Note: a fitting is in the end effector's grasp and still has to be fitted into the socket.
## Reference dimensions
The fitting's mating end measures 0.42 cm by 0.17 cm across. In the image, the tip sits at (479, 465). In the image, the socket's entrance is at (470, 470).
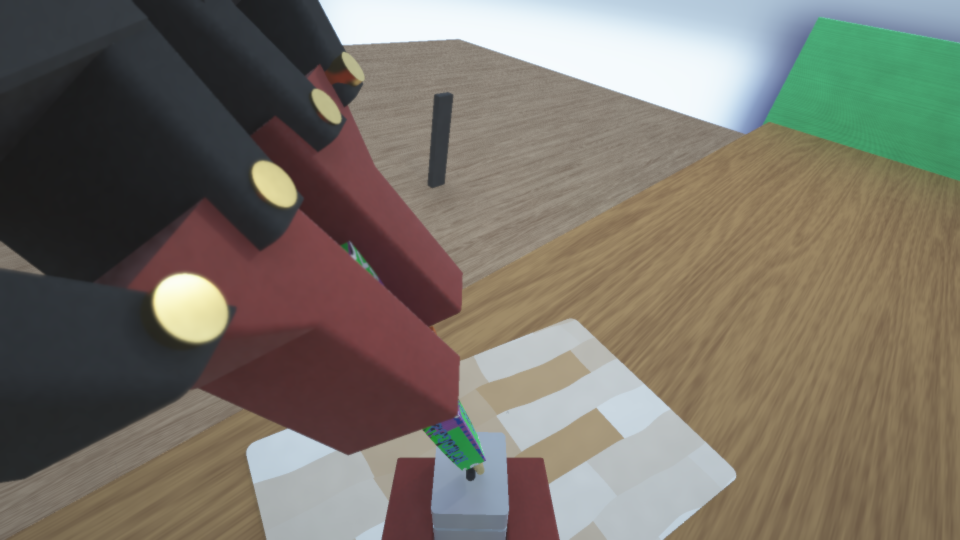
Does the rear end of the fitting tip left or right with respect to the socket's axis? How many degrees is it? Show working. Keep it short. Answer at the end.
Tip at (479, 465)
10 mm back along its center line: (462, 442)
If it were straight, that would be at (480, 438)
The difference has a component of 17.0 px left
At about 5.17 px/mm, that's 17.0 / 5.17 = 3.3 mm
Its rear end leans asin(3.3 / 10) = 19° that way, so its tip points right
=> left, 19°

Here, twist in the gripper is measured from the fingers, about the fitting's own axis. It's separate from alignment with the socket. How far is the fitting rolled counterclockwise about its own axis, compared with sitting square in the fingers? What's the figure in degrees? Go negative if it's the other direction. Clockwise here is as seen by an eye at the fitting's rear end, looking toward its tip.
17

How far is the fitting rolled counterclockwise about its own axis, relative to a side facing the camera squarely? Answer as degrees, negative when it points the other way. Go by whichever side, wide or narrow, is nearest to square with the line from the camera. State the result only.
-17

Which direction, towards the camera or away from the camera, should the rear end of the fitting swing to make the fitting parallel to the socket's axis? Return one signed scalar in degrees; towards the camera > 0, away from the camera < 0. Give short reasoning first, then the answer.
Tip at (479, 465)
10 mm back along its center line: (462, 442)
If it were straight, that would be at (480, 438)
The difference has a component of 2.9 px towards the camera
At about 4.75 px/mm, that's 2.9 / 4.75 = 0.6 mm
Its rear end leans asin(0.6 / 10) = 3° that way, so its tip points away from the camera
=> -3

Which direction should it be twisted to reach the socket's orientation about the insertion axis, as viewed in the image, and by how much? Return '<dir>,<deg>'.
clockwise,17

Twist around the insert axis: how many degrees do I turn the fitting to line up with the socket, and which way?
17°, clockwise
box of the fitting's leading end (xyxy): [473, 456, 485, 475]
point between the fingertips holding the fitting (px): (409, 354)
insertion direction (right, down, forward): [0.00, 0.80, 0.60]
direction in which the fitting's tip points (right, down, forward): [0.33, 0.72, 0.61]
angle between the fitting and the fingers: 14°
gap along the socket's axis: 1.9 mm
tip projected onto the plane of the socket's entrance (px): (479, 470)
